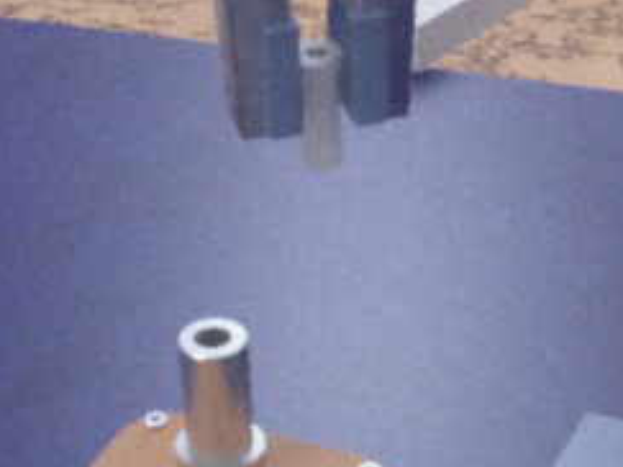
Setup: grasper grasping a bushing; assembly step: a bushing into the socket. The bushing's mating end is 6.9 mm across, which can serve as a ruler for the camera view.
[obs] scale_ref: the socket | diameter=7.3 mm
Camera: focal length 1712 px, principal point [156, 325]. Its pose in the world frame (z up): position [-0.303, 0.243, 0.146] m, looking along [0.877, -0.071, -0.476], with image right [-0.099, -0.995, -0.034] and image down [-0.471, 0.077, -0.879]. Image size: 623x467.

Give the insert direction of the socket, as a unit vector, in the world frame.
[0.08, -0.05, -1.00]
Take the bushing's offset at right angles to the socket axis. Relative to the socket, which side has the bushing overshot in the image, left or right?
Right
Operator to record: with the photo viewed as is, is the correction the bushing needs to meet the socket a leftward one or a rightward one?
Leftward
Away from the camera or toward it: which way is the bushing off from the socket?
away
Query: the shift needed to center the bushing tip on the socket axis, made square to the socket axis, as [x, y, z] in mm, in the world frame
[-4.9, 21.8, -1.5]
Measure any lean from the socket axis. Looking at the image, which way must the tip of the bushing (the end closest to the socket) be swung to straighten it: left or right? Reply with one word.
left
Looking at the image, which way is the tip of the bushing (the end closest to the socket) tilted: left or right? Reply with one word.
right
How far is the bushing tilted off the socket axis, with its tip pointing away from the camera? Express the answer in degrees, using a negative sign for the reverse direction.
3
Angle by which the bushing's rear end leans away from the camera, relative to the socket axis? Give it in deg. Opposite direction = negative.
-3
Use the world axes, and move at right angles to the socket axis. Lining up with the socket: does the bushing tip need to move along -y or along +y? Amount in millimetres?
+y, 21.8 mm
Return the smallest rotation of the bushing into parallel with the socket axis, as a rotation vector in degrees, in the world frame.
[3, 3, 0]
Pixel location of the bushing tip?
[323, 159]
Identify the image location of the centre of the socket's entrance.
[212, 337]
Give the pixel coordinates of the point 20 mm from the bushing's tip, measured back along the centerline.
[315, 56]
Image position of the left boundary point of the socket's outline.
[192, 338]
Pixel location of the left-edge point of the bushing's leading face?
[303, 161]
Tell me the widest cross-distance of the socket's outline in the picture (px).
40 px
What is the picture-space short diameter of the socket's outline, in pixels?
22 px
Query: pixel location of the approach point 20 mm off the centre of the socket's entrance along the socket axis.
[205, 241]
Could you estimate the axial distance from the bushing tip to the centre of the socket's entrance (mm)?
30.6 mm
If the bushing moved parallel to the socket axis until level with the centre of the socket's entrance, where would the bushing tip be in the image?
[327, 308]
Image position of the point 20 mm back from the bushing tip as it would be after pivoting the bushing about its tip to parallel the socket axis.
[320, 52]
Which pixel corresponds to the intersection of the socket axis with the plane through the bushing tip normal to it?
[202, 187]
